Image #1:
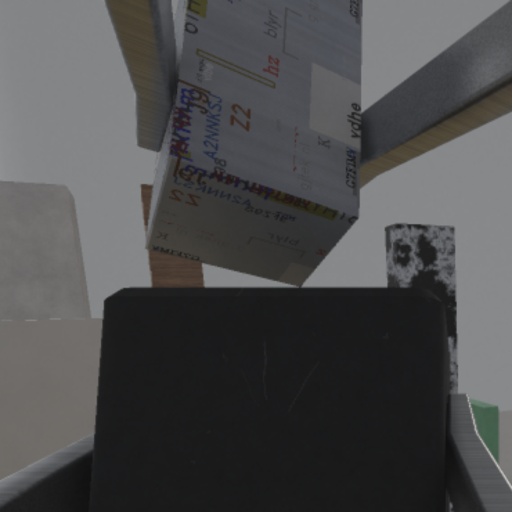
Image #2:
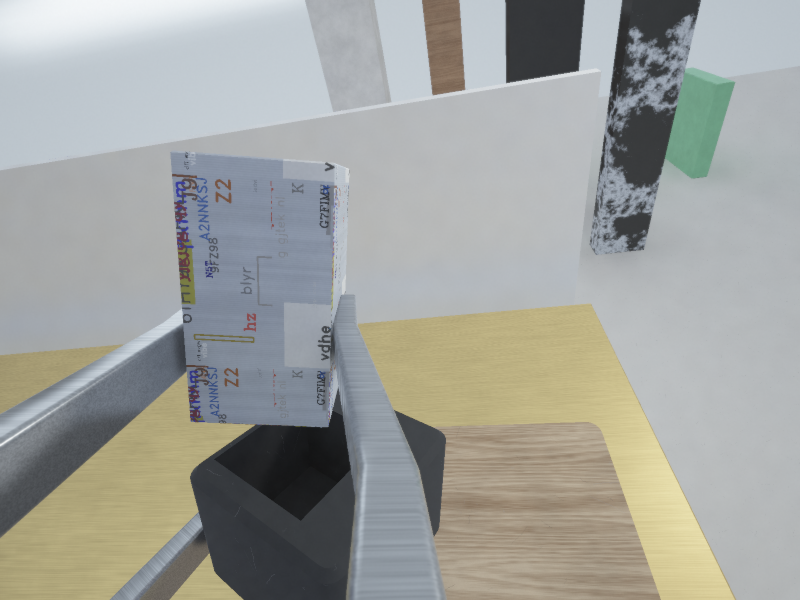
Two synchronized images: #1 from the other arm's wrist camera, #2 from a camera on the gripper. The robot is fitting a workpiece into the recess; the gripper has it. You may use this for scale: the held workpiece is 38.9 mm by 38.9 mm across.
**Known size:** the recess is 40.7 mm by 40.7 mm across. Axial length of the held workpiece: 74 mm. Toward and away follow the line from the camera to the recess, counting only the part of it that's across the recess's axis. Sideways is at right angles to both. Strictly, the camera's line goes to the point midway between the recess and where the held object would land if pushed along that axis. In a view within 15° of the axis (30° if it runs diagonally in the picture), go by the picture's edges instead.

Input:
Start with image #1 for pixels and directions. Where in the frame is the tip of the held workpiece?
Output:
(248, 235)
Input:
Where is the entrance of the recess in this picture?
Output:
(278, 324)
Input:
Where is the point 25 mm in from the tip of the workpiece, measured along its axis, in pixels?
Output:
(254, 145)
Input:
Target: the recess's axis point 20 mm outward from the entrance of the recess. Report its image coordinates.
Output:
(281, 242)
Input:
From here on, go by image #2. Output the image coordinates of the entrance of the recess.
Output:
(302, 447)
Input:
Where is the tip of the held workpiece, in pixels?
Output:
(277, 392)
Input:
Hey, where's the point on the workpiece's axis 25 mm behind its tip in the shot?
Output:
(276, 321)
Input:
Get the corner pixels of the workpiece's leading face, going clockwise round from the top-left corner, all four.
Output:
(239, 364), (341, 369), (326, 427), (192, 422)
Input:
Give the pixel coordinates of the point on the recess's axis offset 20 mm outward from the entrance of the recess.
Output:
(297, 400)
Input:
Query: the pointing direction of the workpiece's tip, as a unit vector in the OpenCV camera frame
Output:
[-0.07, 0.96, 0.26]
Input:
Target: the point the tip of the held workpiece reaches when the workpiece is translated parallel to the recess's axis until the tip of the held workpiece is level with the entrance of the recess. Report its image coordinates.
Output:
(284, 441)
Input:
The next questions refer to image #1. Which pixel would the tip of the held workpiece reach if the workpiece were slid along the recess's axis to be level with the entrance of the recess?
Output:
(244, 322)
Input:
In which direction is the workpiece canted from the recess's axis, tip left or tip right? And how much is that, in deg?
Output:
1 degree left
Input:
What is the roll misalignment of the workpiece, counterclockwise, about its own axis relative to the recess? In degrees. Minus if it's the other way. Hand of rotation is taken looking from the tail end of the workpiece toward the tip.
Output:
35
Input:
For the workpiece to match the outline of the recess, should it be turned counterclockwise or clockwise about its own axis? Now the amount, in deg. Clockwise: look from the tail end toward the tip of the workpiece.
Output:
35 degrees clockwise
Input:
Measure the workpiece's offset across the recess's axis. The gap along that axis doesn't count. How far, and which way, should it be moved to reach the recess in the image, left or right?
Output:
7 mm right
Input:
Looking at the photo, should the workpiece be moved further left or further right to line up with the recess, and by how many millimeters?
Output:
Further right, 7 mm
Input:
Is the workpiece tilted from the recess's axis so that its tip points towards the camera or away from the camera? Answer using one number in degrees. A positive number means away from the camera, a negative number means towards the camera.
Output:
-9
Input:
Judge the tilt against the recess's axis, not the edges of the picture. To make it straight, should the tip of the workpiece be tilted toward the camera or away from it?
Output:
The tip should be tilted 9° away from the camera.
